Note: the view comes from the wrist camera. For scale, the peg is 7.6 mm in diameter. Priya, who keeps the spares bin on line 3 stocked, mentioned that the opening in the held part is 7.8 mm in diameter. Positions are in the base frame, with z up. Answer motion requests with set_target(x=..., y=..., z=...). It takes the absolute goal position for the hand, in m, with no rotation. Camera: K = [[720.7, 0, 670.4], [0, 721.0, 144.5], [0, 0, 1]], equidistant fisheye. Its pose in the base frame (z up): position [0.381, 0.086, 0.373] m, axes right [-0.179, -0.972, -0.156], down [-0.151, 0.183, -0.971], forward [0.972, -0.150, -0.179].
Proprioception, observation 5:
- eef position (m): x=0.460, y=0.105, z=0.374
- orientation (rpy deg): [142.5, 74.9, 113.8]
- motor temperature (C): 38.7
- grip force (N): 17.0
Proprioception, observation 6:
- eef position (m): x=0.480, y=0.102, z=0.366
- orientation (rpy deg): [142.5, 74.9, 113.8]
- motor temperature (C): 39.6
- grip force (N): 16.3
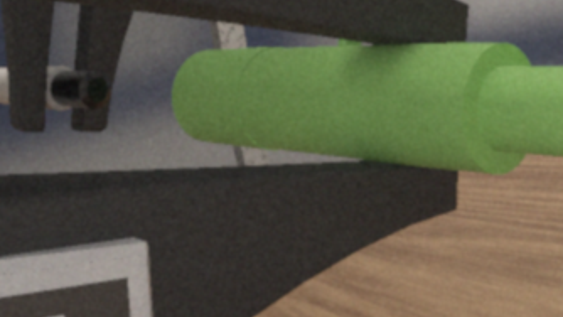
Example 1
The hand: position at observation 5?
x=0.460, y=0.105, z=0.374
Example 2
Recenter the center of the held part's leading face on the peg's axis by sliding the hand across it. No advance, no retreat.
set_target(x=0.472, y=0.107, z=0.368)
